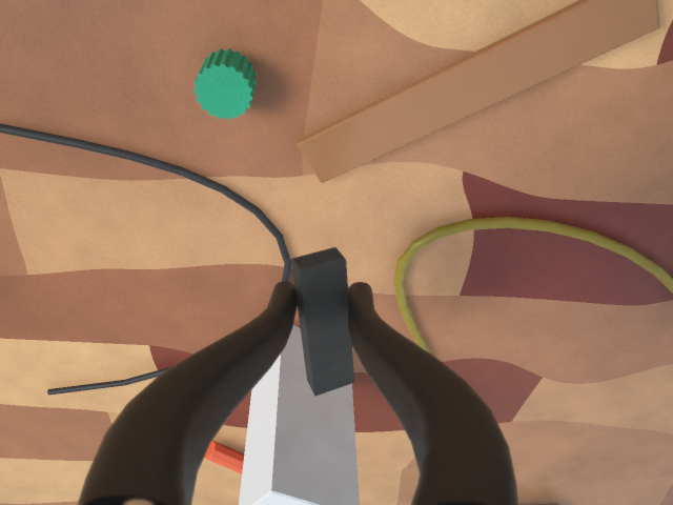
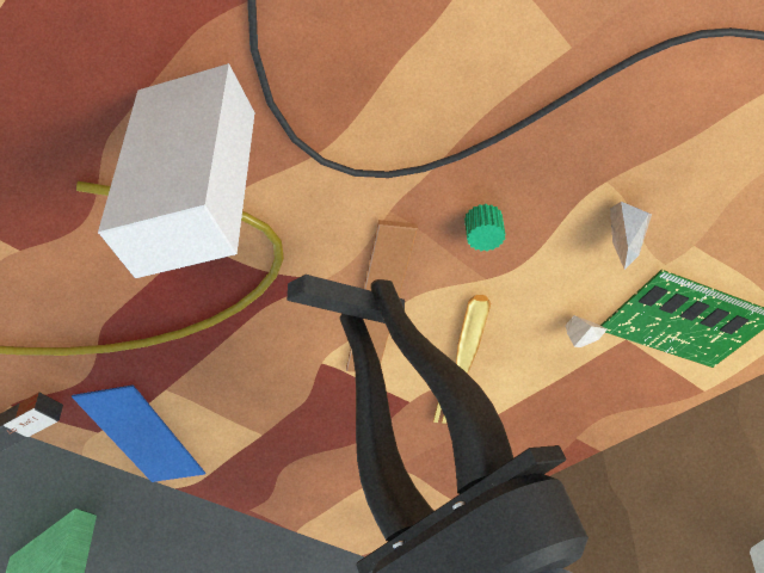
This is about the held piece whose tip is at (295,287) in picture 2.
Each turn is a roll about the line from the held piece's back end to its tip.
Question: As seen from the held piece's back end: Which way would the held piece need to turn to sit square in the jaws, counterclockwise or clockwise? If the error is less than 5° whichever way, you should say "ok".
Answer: clockwise
